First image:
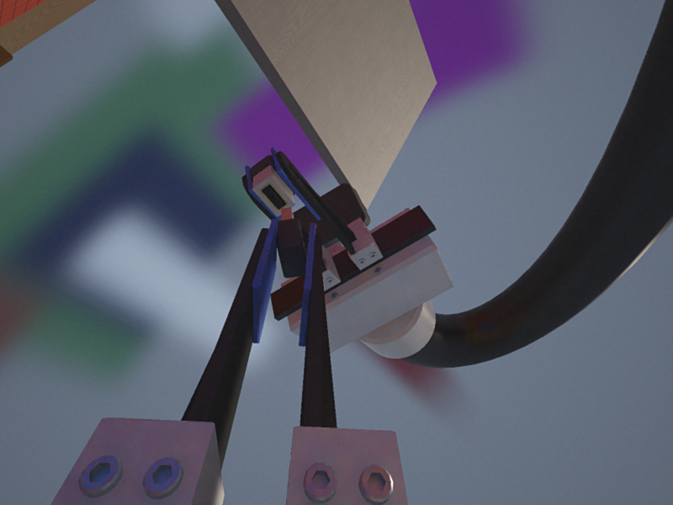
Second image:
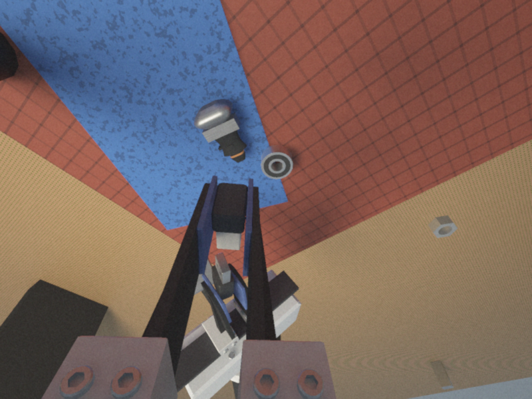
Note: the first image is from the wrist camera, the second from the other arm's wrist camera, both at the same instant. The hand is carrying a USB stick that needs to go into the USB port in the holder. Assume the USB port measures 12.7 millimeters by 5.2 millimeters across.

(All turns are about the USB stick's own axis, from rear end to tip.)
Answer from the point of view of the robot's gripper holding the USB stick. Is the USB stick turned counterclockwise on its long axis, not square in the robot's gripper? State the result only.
Yes
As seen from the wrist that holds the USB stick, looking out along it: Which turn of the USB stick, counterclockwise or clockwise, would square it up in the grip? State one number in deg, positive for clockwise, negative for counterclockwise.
13
